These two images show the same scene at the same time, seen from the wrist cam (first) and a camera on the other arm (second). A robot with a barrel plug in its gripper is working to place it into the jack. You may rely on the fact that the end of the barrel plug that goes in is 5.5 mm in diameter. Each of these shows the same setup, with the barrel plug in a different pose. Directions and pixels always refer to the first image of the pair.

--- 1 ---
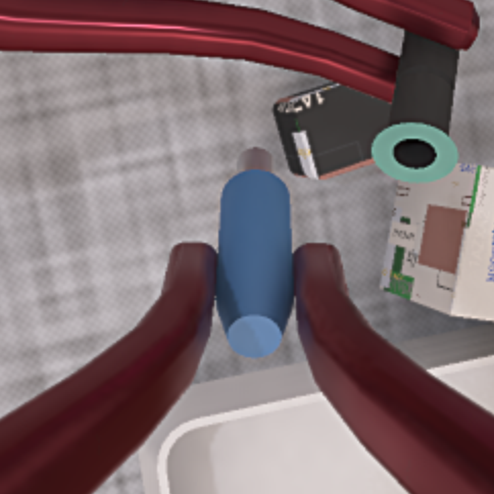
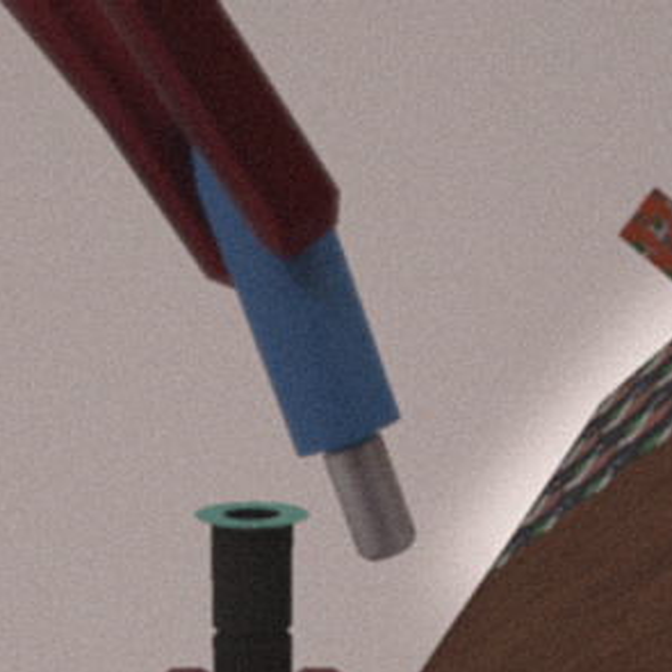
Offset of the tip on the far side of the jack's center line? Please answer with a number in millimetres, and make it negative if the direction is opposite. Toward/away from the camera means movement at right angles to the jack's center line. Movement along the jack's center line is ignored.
7.4
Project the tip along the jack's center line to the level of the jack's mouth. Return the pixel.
(256, 157)

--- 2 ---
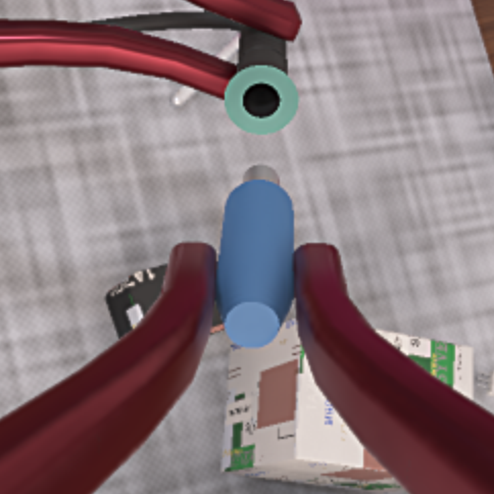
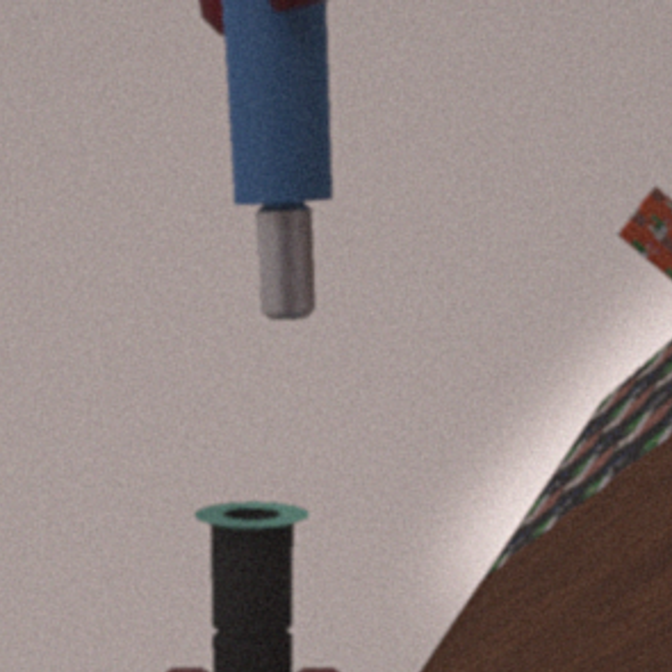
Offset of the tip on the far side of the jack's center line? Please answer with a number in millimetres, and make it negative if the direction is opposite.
4.2
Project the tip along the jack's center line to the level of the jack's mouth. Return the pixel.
(262, 124)
